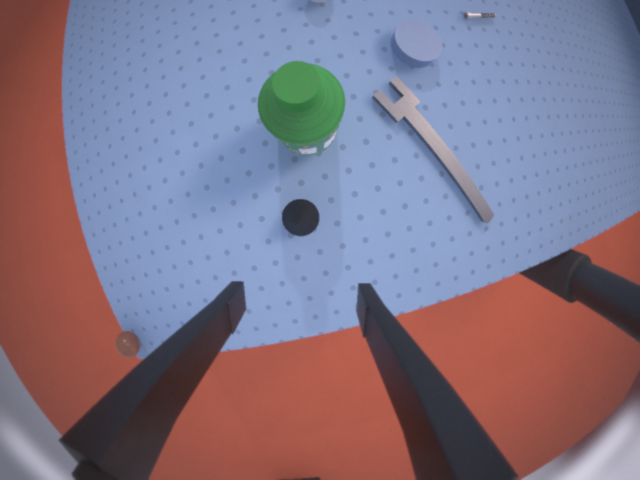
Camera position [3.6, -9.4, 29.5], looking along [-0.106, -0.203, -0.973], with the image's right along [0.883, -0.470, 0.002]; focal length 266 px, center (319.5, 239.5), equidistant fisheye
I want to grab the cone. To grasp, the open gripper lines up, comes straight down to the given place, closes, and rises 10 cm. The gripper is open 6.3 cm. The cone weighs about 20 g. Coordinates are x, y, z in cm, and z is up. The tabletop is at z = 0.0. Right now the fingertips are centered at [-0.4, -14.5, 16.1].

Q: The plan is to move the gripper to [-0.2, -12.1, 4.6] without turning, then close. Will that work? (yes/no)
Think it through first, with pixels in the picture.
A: Open fingertips: [265, 223] and [331, 223]
Their height above the table: 4.6 cm
Way in: clear.
Between the pads: nothing. They close 0.2 cm short of it.
Answer: no

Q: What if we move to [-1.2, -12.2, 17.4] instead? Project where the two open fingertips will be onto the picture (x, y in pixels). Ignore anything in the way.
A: [203, 276] and [324, 279]

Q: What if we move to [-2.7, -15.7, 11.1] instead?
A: [246, 292] and [327, 294]

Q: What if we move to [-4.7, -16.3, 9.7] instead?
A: [235, 300] and [308, 303]

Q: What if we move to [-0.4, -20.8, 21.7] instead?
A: [293, 442] and [418, 434]

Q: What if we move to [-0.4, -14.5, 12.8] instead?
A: [257, 275] and [350, 276]

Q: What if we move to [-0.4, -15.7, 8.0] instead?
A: [277, 267] and [350, 267]

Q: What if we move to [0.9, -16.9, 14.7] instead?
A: [288, 308] and [387, 308]

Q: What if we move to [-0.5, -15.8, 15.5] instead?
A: [257, 309] and [362, 311]
